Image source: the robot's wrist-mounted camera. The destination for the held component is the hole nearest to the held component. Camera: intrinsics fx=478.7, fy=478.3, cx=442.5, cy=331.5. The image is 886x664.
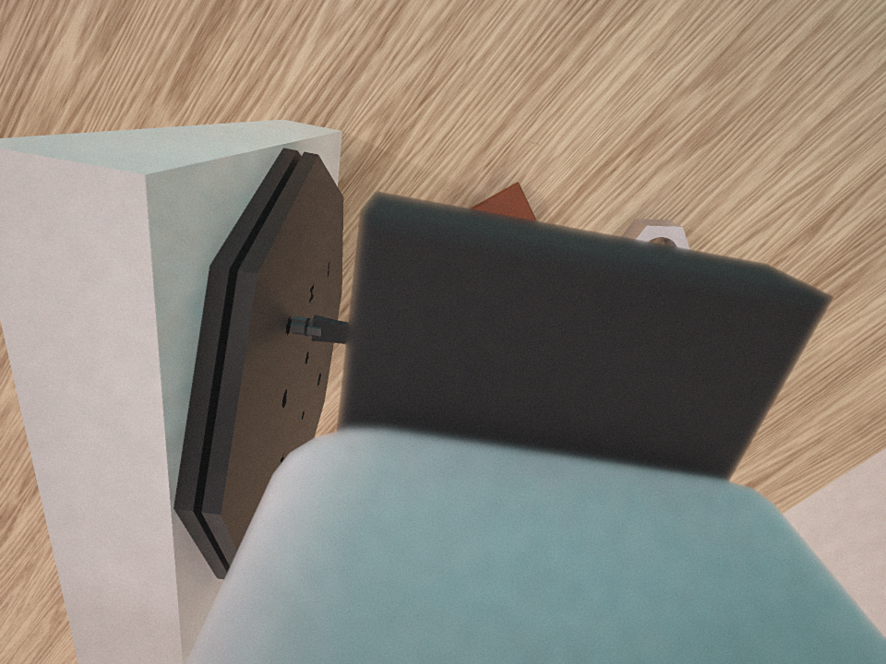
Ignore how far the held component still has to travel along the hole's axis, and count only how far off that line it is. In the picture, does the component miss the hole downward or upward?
It misses upward in the picture.
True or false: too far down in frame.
False
